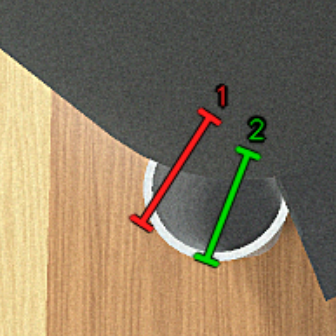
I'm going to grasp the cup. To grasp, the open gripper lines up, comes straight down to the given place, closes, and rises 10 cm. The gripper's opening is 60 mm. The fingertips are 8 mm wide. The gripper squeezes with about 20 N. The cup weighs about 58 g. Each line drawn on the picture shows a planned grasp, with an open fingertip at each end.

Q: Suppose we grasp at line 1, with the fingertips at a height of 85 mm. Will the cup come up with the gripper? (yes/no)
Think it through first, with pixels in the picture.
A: Open fingertips: [141, 223] and [209, 116]
Way in: clear.
The fingers overlap it by 23 mm from their tips.
They meet a corner or a slope.
That's too steep for friction to hold.
Answer: no
